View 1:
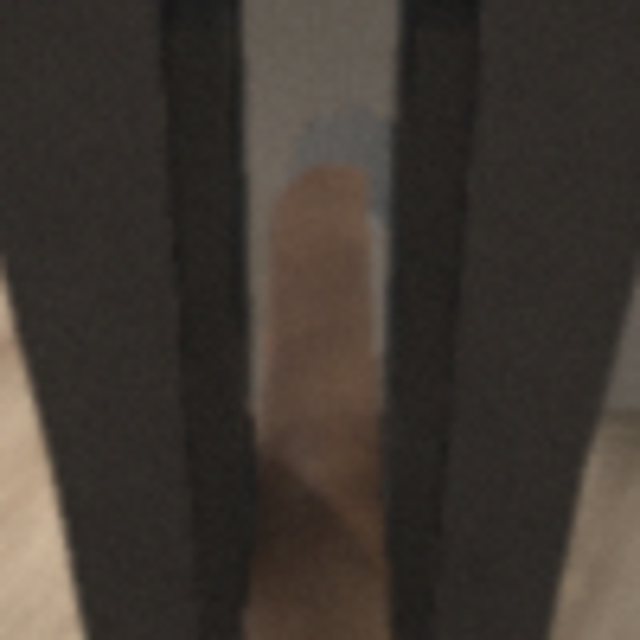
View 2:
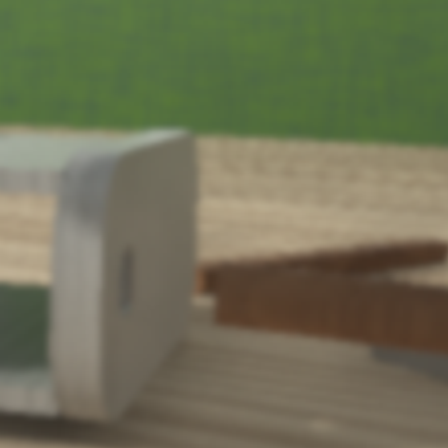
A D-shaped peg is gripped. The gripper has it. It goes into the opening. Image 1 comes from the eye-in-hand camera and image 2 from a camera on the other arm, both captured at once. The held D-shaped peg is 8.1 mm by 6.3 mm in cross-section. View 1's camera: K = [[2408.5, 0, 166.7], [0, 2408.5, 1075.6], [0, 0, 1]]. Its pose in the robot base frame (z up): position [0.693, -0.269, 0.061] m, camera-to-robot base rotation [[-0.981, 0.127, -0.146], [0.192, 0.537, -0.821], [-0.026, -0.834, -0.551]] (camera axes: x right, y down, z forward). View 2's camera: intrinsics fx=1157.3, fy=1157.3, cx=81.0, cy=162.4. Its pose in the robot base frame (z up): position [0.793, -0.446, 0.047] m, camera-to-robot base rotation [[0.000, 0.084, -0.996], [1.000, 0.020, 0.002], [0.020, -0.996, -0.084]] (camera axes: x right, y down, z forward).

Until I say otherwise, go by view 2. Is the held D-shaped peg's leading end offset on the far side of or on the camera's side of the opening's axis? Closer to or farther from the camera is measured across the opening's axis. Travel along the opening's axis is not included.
camera's side

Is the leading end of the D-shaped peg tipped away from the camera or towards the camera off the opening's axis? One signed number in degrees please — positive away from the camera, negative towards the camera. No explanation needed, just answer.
-1

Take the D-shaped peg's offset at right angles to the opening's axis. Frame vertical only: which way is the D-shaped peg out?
Toward the bottom

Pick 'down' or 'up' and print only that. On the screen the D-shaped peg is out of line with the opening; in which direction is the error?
down

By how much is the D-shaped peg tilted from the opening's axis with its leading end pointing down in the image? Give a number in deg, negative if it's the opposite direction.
-3

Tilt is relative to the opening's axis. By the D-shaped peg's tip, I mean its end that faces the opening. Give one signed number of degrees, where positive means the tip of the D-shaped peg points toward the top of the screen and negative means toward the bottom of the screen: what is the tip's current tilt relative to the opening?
3
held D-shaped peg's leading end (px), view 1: [331, 225]
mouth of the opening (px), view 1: [353, 174]
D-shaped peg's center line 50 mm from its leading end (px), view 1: [333, 541]
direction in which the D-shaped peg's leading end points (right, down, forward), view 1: [0.05, -0.60, 0.80]
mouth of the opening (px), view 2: [127, 280]
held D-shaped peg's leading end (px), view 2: [218, 293]
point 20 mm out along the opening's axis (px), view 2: [286, 291]
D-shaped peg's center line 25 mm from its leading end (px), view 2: [429, 318]
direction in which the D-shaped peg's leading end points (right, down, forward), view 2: [-0.97, -0.09, 0.24]
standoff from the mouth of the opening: 12 mm
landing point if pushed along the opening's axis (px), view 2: [124, 286]
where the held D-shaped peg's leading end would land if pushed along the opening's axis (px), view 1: [332, 181]

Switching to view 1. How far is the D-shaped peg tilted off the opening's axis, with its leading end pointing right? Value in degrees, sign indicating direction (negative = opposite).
-1
